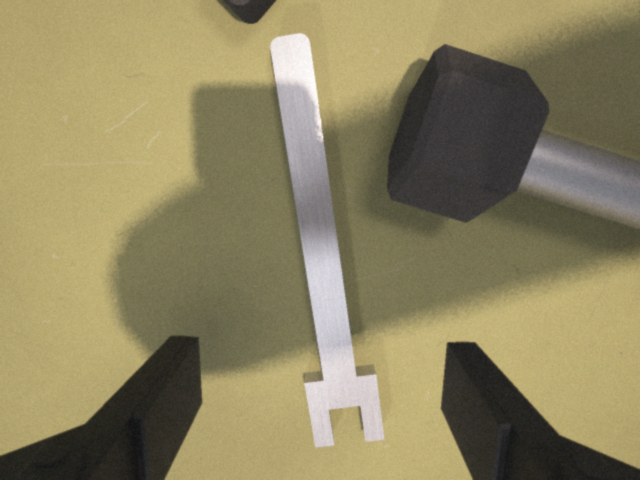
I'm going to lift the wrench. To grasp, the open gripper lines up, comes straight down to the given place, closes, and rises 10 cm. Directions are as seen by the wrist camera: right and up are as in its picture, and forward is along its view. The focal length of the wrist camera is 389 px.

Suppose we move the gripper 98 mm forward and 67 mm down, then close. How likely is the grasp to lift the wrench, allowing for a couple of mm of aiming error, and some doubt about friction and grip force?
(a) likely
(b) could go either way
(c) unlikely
b

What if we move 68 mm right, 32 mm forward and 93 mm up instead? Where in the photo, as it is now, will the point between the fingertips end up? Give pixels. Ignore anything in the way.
(514, 75)
